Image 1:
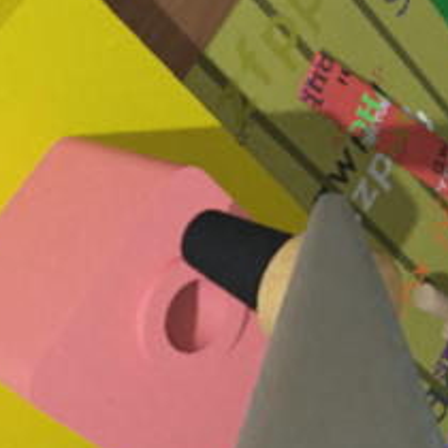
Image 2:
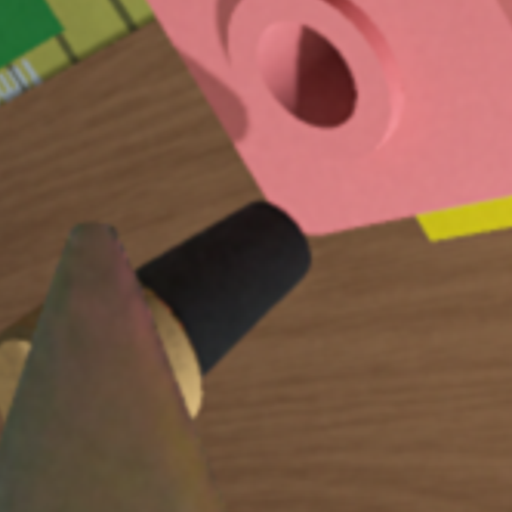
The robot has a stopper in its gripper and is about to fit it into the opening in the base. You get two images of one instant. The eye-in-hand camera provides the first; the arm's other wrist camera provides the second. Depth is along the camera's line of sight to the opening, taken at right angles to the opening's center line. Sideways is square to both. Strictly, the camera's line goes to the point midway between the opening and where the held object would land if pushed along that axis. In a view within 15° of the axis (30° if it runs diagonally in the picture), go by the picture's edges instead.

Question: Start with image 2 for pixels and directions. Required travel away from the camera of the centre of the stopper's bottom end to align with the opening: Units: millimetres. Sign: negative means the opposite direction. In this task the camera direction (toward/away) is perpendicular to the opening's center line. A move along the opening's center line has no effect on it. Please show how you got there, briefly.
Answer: Image 2: tip at (273,241), opening at (306,75)
Image 1: tip at (206,238), opening at (196,315)
Let g be the gap along the axis, d the offset away from image 2's camera, and s the offset downward in image 2
s ≈ 11.8 mm
In image 2 it looks 15.2 mm out along the axis: 0.76 g + 0.65 d - 0.03 s = 15.2
In image 1 it looks -12.2 mm across the axis (down is positive): -1.0 d + 0.09 s = -12.2
Solving: g = 9.1 mm, d = 13.3 mm
Answer: -13.3
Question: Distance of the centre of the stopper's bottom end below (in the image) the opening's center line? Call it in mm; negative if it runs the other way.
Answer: 11.8
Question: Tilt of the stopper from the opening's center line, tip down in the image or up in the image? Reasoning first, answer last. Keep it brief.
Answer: Tip at (273,241)
20 mm back along its center line: (161,327)
If it were straight, that would be at (163,343)
The difference has a component of 13.5 px up in the image
At about 9.37 px/mm, that's 13.5 / 9.37 = 1.4 mm
Its rear end leans asin(1.4 / 20) = 4° that way, so its tip points down in the image
Answer: Down
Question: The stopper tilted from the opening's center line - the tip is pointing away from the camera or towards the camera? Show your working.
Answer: If it were straight, the stopper would be seen about 55° from end-on
It's seen about 50° from end-on
Its rear end leans 55 - 50 = 5° towards the camera, so its tip points away from the camera
Answer: Away
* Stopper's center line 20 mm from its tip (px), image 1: (284,277)
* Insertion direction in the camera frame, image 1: [-0.70, -0.09, 0.71]
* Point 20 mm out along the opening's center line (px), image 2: (195,167)
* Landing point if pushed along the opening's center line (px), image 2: (319,199)
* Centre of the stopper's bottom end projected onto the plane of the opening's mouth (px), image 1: (175,228)
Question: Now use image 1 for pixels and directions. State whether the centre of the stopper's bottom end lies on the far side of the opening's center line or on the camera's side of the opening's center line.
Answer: Camera's side
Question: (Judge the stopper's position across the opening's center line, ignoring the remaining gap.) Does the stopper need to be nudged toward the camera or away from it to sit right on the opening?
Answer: Away from it
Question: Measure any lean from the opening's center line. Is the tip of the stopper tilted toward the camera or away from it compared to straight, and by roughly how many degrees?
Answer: Toward the camera, 4°
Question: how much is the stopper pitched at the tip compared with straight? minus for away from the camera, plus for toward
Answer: +4°
